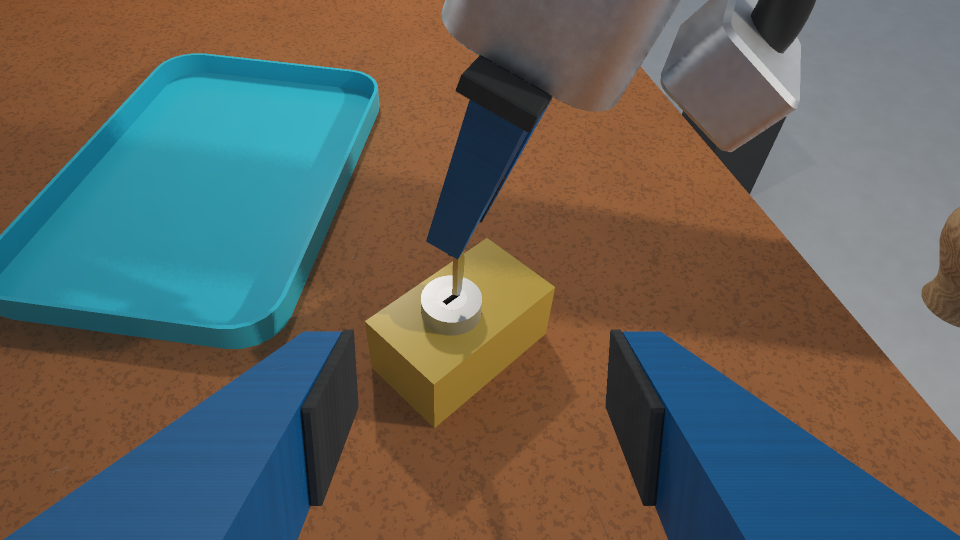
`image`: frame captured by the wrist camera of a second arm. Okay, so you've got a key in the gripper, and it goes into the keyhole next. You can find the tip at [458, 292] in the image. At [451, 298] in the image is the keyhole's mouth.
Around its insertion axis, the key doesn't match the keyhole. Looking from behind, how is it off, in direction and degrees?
Counter-clockwise by 24°
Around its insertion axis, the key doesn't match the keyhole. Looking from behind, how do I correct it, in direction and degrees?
Clockwise by 24°
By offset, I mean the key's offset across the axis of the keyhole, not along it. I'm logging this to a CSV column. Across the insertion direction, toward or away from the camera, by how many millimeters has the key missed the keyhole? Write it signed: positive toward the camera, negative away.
3.2
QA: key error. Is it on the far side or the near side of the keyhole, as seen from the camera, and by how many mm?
Near side, 3.2 mm
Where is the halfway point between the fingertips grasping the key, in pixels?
[457, 227]
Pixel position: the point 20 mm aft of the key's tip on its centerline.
[458, 263]
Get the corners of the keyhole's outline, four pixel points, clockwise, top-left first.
[442, 301], [456, 291], [460, 294], [446, 305]
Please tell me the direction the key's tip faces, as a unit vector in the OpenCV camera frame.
[-0.05, 0.68, 0.74]
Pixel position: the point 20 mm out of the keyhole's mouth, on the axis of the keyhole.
[452, 270]
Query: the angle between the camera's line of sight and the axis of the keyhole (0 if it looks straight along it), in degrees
40°
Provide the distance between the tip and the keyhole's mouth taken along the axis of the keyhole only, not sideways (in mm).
8.1 mm
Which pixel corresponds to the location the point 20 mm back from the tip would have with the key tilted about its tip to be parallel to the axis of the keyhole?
[458, 263]
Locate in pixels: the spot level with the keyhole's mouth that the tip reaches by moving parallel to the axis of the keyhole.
[457, 303]
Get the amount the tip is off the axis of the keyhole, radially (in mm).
4.4 mm
